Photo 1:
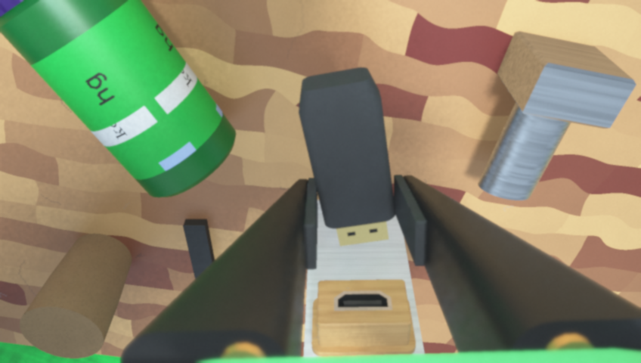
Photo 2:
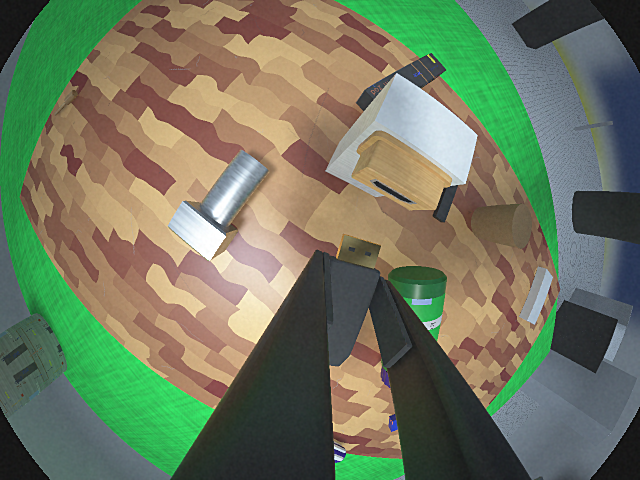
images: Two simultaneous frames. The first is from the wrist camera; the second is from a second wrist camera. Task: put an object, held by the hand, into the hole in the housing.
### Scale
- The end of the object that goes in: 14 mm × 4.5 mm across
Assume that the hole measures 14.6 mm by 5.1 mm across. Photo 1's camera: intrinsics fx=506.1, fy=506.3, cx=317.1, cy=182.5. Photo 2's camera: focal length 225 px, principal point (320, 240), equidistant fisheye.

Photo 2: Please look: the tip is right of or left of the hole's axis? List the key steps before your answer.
Tip at (361, 239), hole at (392, 192)
Gap along the axis ≈ 18.1 mm
Pushed straight in, it lands at (381, 193)
Its miss has a component of 9.2 px left
Scale that way ≈ 2.89 px/mm
Offset = 9.2 / 2.89 = 3.2 mm
Answer: left
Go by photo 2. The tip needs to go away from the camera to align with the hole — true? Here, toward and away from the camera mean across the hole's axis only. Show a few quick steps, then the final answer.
Photo 2: tip at (361, 239), hole at (392, 192)
Photo 1: tip at (363, 238), hole at (362, 300)
Let g be the gap along the axis, d the offset away from photo 2's camera, and s the offset to the right in photo 2
s ≈ -3.2 mm
In photo 2 it looks 19.2 mm out along the axis: 0.96 g + 0.28 d + 0.01 s = 19.2
In photo 1 it looks 17.5 mm out along the axis: 0.66 g + 0.68 d - 0.32 s = 17.5
Solving: g = 18.1 mm, d = 6.7 mm
Answer: no
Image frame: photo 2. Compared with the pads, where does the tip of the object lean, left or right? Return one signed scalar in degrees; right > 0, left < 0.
-8
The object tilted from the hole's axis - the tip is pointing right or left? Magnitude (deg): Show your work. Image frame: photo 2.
Tip at (361, 239)
30 mm back along its center line: (336, 316)
If it were straight, that would be at (325, 313)
The difference has a component of 11.0 px right
At about 2.69 px/mm, that's 11.0 / 2.69 = 4.1 mm
Its rear end leans asin(4.1 / 30) = 8° that way, so its tip points left
Answer: left, 8°
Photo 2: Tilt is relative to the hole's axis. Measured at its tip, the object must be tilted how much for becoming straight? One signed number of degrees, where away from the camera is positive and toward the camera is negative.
+3°
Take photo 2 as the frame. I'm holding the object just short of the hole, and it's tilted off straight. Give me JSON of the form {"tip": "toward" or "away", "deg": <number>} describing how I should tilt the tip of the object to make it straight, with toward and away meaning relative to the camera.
{"tip": "away", "deg": 3}
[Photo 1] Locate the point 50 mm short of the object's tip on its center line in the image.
(335, 79)
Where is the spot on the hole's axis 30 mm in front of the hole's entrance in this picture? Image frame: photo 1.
(364, 223)
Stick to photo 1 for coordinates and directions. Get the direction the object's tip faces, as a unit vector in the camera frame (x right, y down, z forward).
[0.18, 0.80, 0.57]
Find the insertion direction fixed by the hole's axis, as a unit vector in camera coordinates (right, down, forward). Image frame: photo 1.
[0.04, 0.81, 0.58]
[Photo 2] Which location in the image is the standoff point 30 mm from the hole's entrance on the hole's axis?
(354, 275)
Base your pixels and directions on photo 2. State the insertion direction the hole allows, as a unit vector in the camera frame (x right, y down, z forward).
[0.42, -0.91, -0.04]
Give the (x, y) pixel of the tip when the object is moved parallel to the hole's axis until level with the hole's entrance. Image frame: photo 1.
(363, 281)
